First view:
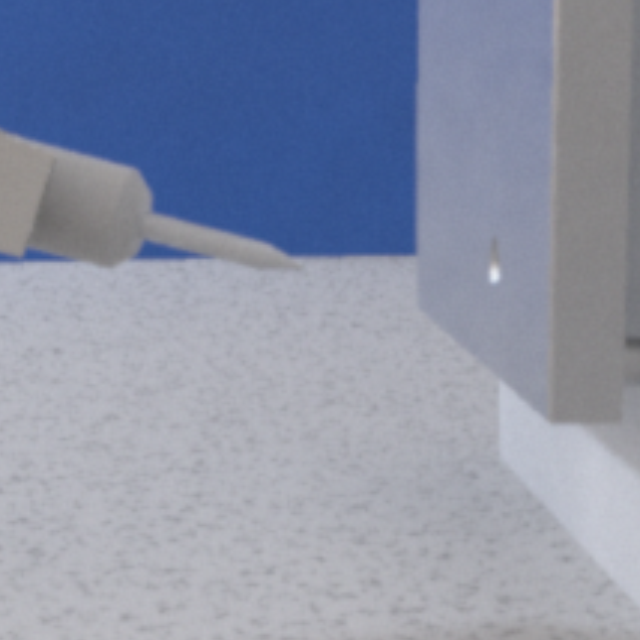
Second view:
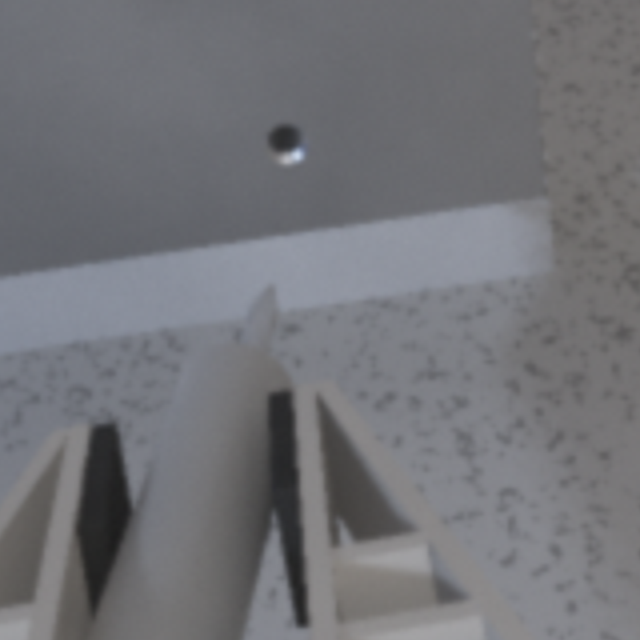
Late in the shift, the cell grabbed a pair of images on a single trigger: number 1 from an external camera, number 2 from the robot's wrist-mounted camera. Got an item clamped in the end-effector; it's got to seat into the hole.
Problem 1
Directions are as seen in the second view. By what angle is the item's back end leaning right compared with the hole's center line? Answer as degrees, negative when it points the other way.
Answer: -12
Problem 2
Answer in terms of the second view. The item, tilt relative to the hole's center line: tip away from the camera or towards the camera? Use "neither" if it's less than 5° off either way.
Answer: Away
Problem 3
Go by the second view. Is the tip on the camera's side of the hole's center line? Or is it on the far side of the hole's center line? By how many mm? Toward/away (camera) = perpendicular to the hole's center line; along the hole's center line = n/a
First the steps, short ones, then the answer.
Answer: The second view: tip at (271, 286), hole at (285, 143)
The first view: tip at (304, 267), hole at (494, 261)
Let g be the gap along the axis, d the offset away from the second view's camera, and s the offset to the right in the second view
s ≈ -3.5 mm
In the second view it looks 14.0 mm out along the axis: 0.62 g + 0.78 d + 0.01 s = 14.0
In the first view it looks 21.4 mm out along the axis: 0.98 g + 0.02 d - 0.18 s = 21.4
Solving: g = 21.2 mm, d = 1.2 mm
Final answer: 1.2 mm to the far side
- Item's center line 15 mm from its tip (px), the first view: (172, 232)
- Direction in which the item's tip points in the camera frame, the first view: [0.96, 0.25, 0.12]
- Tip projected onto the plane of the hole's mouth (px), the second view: (257, 156)
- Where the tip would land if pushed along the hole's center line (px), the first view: (489, 268)
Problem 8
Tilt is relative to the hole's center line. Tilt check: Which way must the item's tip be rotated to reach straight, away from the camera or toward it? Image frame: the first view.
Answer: The tip must be rotated 11° away from the camera.
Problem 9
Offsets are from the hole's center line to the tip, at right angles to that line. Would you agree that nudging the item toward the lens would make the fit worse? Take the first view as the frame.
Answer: No
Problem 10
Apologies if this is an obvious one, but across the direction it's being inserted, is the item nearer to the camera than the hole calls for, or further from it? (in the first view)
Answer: further
